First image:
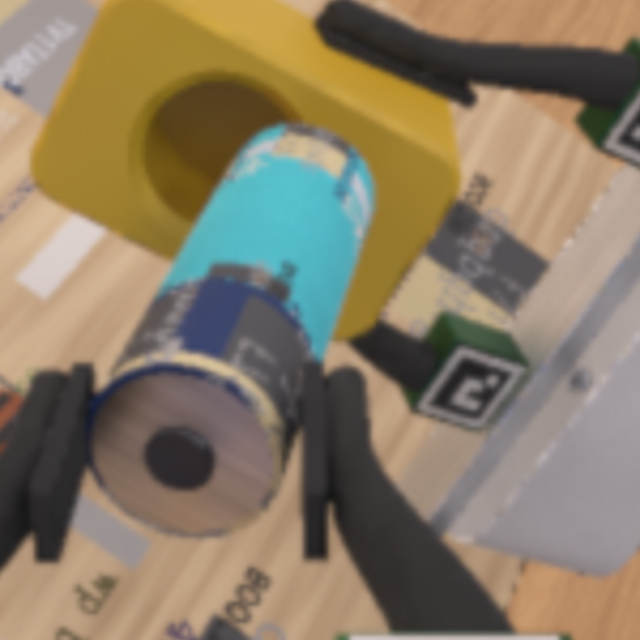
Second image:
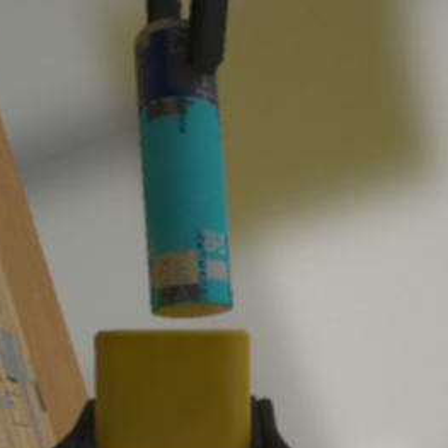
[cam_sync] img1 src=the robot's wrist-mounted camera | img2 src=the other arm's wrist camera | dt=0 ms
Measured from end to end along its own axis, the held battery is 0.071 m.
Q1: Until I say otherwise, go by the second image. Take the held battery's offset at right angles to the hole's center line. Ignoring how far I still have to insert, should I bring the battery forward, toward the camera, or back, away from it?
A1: I should bring it back.
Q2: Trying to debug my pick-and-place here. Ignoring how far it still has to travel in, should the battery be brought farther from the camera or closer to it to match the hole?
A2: Farther
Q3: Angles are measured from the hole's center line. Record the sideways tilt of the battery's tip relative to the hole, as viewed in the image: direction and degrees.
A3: Right, 3°
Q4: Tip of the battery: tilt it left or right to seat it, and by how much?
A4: Left by 3°
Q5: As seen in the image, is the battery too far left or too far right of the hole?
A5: Too far right
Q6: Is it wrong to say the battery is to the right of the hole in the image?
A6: No
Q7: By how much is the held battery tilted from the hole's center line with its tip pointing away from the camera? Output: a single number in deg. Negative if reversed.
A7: -7
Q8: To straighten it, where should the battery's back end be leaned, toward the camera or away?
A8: It should be leaned toward the camera.
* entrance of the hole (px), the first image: [219, 162]
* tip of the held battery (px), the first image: [300, 194]
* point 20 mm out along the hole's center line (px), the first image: [206, 216]
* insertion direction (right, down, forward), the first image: [0.08, -0.50, 0.86]
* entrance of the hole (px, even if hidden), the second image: [182, 333]
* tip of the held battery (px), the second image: [192, 311]
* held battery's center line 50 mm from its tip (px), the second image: [179, 119]
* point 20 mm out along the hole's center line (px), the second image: [181, 260]
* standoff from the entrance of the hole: 5 mm
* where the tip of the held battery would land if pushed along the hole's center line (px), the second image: [192, 332]
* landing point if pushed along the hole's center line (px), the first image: [302, 180]
